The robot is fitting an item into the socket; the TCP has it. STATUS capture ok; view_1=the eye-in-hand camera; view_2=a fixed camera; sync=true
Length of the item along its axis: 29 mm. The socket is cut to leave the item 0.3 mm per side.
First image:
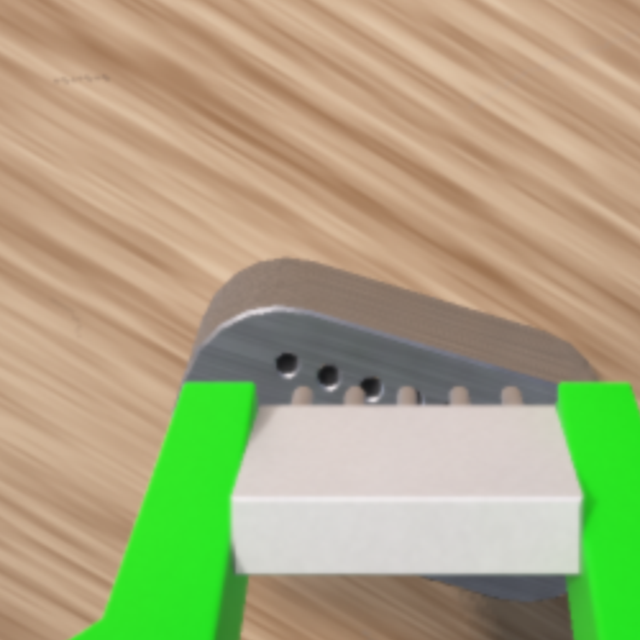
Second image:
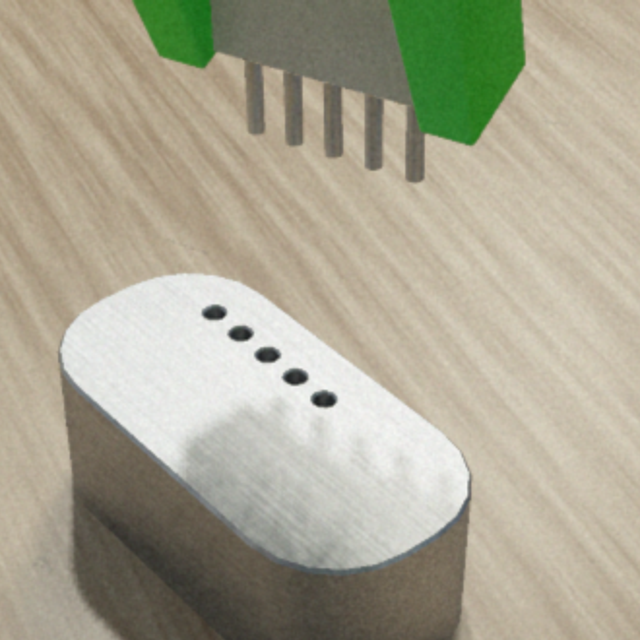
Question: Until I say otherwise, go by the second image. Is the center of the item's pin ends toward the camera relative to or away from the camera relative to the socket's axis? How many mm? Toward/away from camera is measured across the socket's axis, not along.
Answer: 6 mm away

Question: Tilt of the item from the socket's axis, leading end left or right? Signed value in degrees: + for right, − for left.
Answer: 1

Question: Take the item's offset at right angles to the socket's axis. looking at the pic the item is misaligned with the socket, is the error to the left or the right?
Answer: to the right

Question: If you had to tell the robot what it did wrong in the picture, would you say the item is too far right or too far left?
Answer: I'd say it's too far right.

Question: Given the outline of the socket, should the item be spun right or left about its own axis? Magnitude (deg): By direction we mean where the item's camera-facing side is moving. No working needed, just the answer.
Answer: 18 degrees left

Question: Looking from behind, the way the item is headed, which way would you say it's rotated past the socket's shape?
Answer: Counterclockwise.

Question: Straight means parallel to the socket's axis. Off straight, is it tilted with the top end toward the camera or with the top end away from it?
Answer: Top away

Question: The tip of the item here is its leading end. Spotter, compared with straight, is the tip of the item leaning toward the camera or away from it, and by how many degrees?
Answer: Toward the camera, 3°
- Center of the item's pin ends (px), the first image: (407, 396)
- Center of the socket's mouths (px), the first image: (370, 389)
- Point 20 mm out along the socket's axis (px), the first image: (374, 467)
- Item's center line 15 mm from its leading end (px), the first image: (407, 460)
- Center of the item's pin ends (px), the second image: (333, 153)
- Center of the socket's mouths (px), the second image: (267, 354)
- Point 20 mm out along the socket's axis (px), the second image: (265, 212)
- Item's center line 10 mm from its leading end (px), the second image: (332, 70)
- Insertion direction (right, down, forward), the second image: [0.02, 0.73, 0.68]
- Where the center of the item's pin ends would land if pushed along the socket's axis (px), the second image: (331, 323)
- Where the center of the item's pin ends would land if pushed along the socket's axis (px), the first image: (397, 314)

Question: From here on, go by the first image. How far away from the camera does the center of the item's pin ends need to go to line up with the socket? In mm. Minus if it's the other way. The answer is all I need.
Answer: 9

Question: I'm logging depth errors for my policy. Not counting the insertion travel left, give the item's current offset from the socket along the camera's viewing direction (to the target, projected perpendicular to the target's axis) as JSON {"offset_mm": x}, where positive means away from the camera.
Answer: {"offset_mm": -9}
